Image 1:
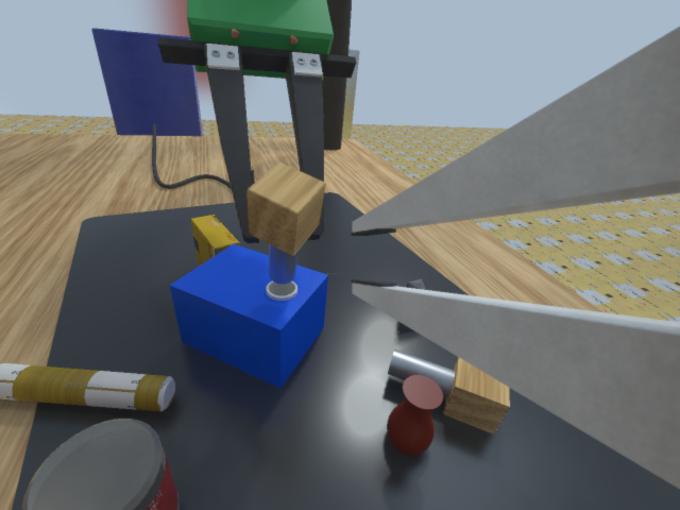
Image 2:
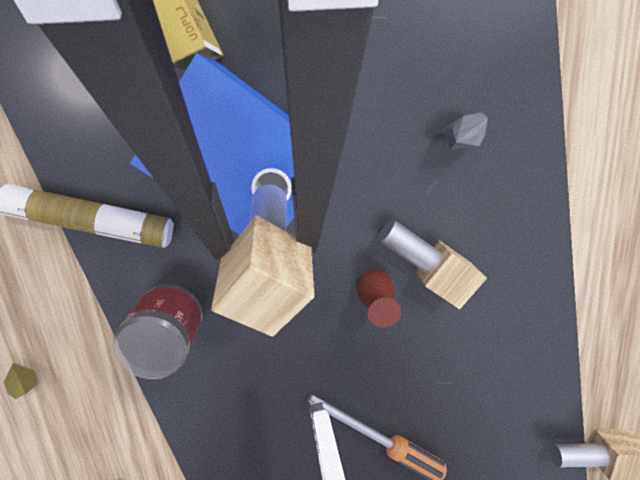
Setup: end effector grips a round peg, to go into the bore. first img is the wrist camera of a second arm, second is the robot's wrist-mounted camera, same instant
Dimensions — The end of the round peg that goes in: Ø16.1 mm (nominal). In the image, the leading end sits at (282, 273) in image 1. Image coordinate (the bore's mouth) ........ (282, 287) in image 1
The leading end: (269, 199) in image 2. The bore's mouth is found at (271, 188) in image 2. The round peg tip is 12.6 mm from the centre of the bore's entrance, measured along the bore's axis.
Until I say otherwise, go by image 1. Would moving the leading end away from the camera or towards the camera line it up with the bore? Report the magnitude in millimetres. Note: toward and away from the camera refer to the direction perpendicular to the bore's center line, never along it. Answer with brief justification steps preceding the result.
Image 1: leading end at (282, 273), bore at (282, 287)
Image 2: leading end at (269, 199), bore at (271, 188)
Let g be the gap along the axis, d the offset away from image 1's camera, and s the offset to the right in image 1
s ≈ 0.0 mm
In image 1 it looks 8.6 mm out along the axis: 0.8 g + 0.6 d = 8.6
In image 2 it looks 5.0 mm out along the axis: 0.22 g - 0.95 d - 0.21 s = 5.0
Solving: g = 12.5 mm, d = -2.4 mm
Answer: Away, 2.4 mm

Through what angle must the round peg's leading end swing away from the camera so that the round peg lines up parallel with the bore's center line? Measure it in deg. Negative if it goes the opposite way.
-19

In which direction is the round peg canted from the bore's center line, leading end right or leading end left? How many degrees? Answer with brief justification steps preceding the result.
Leading end at (282, 273)
50 mm back along its center line: (286, 211)
If it were straight, that would be at (282, 193)
The difference has a component of 3.7 px right
At about 2.02 px/mm, that's 3.7 / 2.02 = 1.8 mm
Its tail end leans asin(1.8 / 50) = 2° that way, so its leading end points left
Answer: Left, 2°

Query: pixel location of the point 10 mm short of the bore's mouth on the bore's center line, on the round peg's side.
(282, 274)

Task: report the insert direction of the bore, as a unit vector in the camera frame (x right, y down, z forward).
[-0.08, 0.85, 0.52]

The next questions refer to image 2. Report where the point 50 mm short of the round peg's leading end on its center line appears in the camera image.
(264, 272)

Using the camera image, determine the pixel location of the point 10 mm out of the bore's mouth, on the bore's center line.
(270, 193)

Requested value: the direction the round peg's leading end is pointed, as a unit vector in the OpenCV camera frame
[-0.06, -0.62, 0.78]

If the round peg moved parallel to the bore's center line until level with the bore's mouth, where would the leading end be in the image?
(271, 193)

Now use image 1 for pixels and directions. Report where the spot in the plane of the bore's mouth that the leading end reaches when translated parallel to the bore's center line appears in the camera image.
(282, 289)

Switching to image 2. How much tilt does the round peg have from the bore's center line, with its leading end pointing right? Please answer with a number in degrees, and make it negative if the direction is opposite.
0
